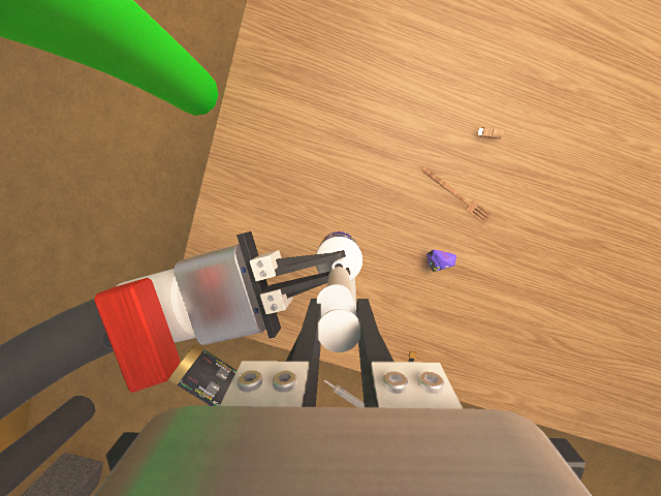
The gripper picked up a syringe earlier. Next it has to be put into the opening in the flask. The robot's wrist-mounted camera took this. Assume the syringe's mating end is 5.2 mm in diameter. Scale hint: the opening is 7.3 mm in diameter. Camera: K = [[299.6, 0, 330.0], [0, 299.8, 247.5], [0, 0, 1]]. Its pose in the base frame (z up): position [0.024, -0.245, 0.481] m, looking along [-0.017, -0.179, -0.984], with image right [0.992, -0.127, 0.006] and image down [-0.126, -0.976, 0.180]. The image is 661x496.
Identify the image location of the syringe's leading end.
(338, 269)

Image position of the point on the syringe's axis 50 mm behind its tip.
(339, 287)

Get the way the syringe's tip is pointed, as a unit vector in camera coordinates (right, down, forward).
[0.03, -0.13, 0.99]

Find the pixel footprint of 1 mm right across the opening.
1.3

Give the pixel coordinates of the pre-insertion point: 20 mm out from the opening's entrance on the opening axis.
(338, 273)

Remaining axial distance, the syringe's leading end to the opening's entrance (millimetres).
Hard to tell when looking along the axis: roughly 1 to 25 mm. A look from the side would settle it.

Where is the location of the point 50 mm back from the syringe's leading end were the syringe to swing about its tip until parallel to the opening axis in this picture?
(338, 287)

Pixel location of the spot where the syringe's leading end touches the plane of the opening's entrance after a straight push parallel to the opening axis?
(339, 266)

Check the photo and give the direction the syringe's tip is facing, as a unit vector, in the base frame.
[0.03, -0.05, -1.00]

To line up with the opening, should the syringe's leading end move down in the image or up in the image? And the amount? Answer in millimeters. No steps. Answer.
Down, 0.9 mm

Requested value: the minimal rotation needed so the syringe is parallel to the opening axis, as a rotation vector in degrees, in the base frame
[0, 0, 0]

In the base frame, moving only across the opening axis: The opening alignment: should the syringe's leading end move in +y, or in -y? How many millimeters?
-y, 0.9 mm

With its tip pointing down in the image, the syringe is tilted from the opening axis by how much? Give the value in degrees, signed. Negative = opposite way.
0

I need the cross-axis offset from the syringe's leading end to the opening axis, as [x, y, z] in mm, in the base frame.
[-0.3, -0.9, 0.0]
